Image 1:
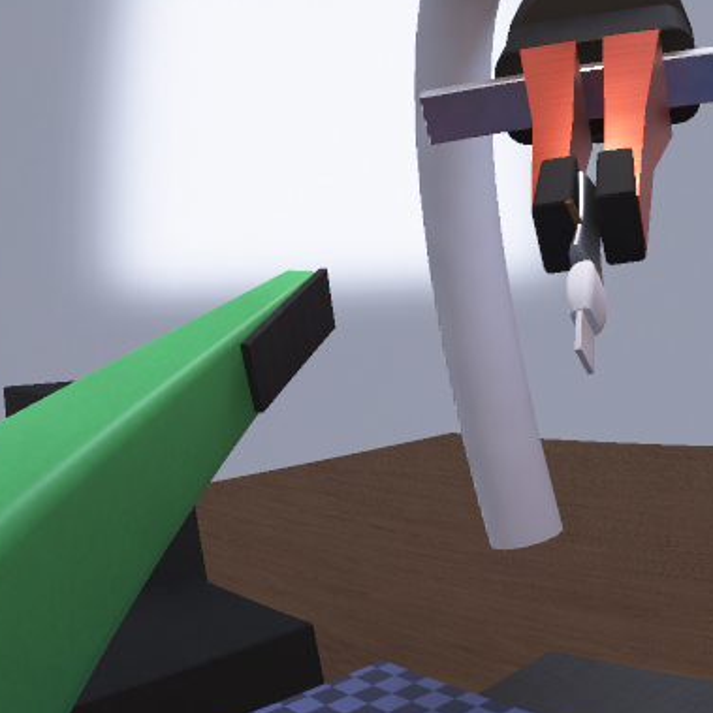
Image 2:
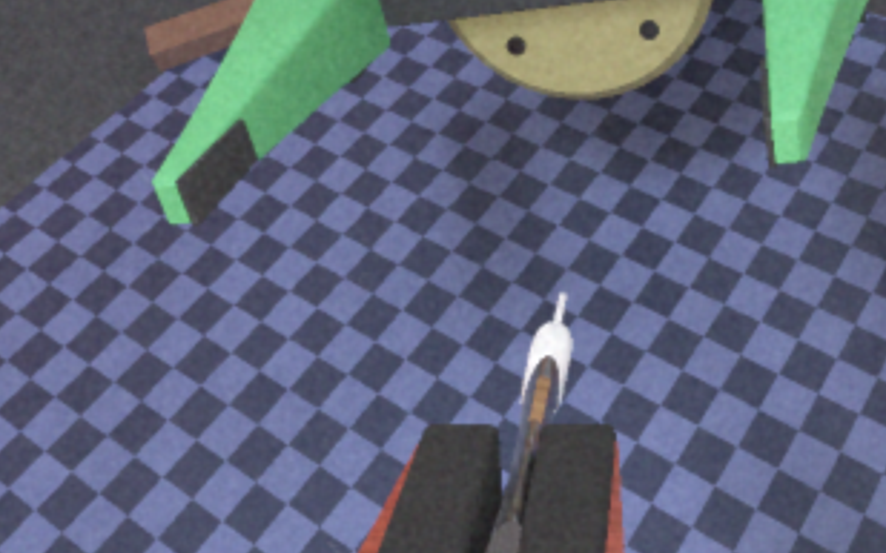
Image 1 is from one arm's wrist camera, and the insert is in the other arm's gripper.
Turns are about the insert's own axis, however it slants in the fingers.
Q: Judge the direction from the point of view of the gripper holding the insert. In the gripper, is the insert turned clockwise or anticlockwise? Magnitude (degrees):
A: 12° clockwise
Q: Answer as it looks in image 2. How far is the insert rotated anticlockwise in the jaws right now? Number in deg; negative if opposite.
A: -12
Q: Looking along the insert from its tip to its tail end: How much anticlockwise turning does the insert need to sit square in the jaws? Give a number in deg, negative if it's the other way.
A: -12
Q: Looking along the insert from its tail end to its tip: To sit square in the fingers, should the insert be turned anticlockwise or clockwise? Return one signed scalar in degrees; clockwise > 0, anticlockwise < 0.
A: -12
